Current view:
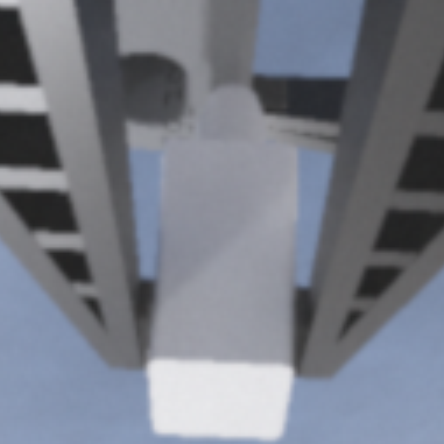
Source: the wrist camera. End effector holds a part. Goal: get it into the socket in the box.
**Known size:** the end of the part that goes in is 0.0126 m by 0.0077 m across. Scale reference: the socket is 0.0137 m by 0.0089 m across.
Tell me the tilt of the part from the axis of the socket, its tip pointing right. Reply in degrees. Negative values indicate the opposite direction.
0.0
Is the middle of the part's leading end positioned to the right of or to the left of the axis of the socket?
right
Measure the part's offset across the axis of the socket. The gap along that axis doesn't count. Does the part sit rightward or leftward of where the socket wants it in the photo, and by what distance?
Rightward, 9.9 mm
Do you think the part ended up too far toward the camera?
No
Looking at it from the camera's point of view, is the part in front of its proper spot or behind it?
behind
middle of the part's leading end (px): (233, 107)
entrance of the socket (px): (148, 91)
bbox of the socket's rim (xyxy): [108, 54, 187, 125]
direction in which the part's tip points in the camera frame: [0.02, -0.92, 0.40]
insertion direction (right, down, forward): [0.02, -0.92, 0.40]
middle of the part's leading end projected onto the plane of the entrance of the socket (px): (233, 106)
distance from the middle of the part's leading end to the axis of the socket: 10.0 mm
